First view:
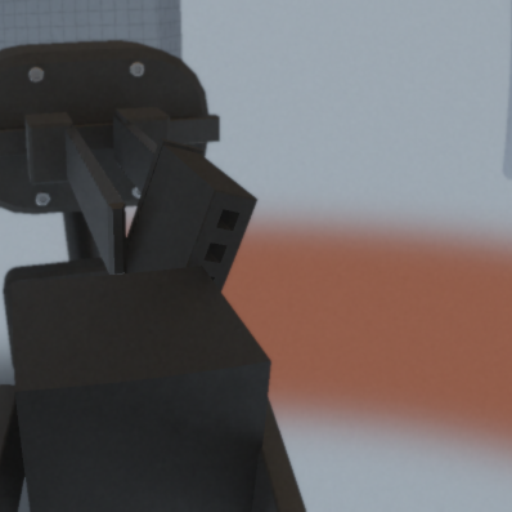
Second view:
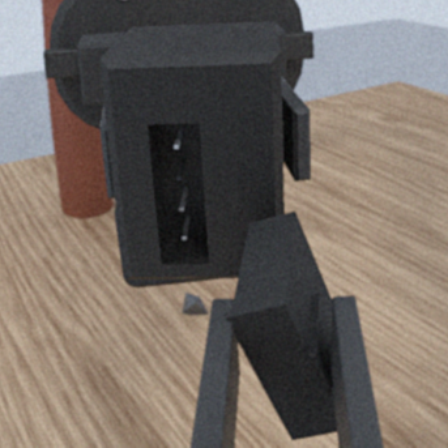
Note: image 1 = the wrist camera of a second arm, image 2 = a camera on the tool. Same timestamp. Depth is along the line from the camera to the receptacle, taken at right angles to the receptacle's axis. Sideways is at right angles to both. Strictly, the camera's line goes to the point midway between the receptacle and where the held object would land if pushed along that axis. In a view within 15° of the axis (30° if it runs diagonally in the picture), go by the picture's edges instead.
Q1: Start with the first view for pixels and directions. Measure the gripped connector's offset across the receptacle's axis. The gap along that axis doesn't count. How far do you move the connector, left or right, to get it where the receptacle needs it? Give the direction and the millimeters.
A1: 25.0 mm left

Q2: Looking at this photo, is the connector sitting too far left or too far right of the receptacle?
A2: It's sitting too far right.

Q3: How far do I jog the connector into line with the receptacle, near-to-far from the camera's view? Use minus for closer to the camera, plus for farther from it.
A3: +7.6 mm

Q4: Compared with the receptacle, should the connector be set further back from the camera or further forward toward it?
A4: Further back

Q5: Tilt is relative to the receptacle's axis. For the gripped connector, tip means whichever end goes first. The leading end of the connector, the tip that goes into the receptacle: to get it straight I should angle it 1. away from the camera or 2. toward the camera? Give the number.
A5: 2

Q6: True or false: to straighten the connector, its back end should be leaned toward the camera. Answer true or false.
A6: false

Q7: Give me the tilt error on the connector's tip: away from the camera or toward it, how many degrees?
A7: Away from the camera, 7°

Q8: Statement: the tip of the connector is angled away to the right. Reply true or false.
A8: true

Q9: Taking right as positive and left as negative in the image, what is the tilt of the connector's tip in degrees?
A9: 4°

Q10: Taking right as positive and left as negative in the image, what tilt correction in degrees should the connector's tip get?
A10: -4°
